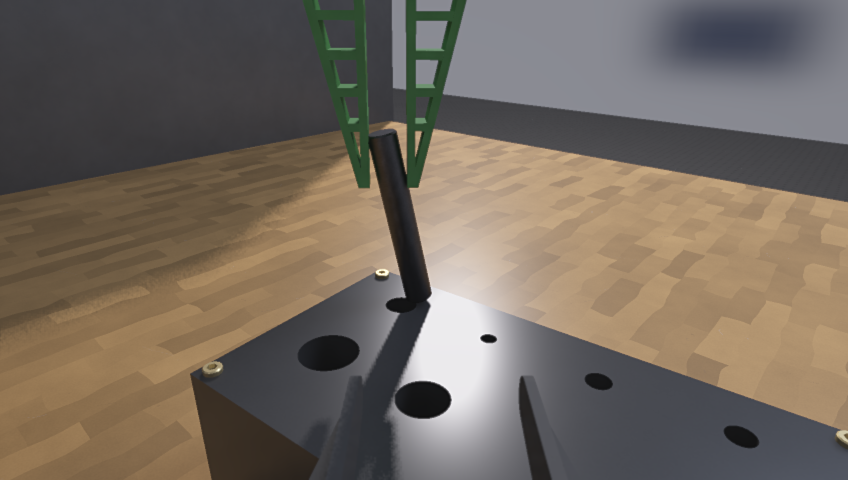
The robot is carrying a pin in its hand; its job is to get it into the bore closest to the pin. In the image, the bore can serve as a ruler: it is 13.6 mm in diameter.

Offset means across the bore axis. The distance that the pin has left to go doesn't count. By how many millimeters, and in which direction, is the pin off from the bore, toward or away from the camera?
4 mm away from the camera
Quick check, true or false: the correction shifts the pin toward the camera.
True
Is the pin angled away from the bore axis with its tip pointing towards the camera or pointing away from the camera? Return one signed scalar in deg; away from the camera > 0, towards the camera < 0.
+1
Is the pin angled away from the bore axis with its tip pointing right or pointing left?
Right
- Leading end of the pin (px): (419, 296)
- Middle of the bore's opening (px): (401, 304)
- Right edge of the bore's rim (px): (416, 304)
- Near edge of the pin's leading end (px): (419, 302)
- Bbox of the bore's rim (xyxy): [385, 297, 416, 312]
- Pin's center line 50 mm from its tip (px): (395, 192)
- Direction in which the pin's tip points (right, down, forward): [0.19, 0.89, 0.40]
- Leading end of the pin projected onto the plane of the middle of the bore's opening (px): (419, 299)
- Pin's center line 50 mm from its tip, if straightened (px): (419, 189)
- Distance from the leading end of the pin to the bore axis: 9 mm
